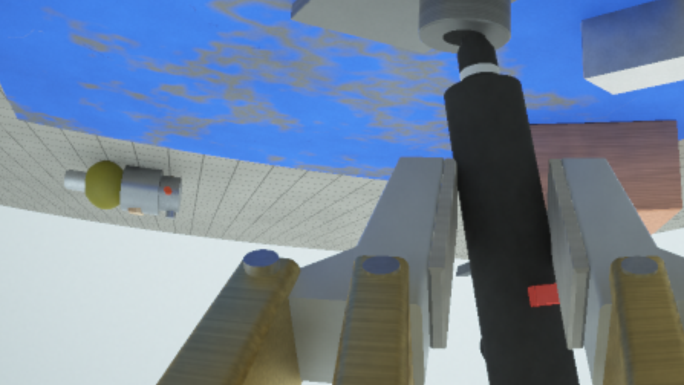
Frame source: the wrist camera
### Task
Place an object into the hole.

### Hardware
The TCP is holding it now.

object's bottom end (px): (473, 37)
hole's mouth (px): (464, 38)
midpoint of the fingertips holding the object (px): (502, 191)
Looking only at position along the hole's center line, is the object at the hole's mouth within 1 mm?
yes
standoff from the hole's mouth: 0.6 mm
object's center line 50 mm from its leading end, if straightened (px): (469, 298)
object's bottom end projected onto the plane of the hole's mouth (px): (473, 34)
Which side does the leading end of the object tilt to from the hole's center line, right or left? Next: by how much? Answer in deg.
left, 9°
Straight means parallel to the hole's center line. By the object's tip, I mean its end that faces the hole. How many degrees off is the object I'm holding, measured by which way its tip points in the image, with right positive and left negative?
-9°
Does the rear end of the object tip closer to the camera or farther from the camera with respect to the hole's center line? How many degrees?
closer, 6°
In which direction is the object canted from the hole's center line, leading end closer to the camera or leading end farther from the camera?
farther
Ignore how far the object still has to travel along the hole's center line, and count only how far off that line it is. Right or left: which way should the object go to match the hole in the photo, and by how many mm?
Left, 1.8 mm
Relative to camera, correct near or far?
Far
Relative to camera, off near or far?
Near
